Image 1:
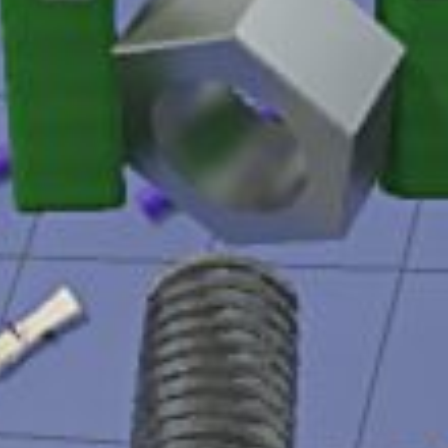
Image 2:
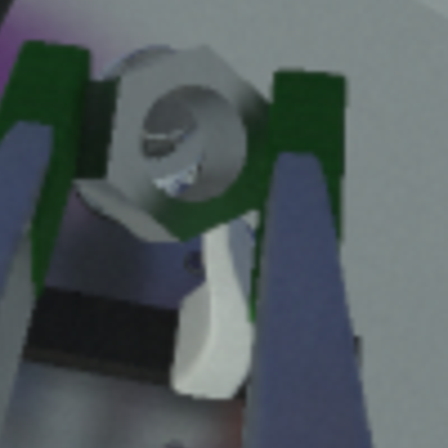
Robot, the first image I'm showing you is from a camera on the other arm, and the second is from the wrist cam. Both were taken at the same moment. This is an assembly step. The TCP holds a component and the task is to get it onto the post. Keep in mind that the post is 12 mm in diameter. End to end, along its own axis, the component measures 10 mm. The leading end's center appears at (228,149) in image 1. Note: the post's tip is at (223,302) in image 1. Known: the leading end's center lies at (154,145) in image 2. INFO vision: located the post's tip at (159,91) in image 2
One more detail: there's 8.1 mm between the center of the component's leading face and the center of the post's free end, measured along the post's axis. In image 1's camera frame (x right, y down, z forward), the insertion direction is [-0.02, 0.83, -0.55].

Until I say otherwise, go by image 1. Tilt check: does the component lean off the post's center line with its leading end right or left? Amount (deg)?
left, 21°
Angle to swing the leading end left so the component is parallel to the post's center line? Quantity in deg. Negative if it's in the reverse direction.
-21
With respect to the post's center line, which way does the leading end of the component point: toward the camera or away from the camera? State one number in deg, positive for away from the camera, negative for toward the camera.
3
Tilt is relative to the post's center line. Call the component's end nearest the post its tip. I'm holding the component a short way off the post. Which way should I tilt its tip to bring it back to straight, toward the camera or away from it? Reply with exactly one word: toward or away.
toward
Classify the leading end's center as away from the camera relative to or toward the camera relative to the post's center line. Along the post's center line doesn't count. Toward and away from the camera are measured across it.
toward
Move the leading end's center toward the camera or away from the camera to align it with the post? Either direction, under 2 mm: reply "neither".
away
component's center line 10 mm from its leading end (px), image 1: (283,64)
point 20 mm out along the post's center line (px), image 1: (237,119)
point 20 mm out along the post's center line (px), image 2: (173,59)
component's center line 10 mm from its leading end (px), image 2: (193,143)
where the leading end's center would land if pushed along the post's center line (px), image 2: (149,154)
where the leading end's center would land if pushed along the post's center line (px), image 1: (222,227)
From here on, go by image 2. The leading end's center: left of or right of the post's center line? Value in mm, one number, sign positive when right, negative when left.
-1
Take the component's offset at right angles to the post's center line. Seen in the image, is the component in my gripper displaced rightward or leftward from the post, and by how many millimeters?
Leftward, 1 mm
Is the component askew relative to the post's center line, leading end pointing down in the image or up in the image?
up
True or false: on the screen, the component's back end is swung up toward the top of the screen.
False
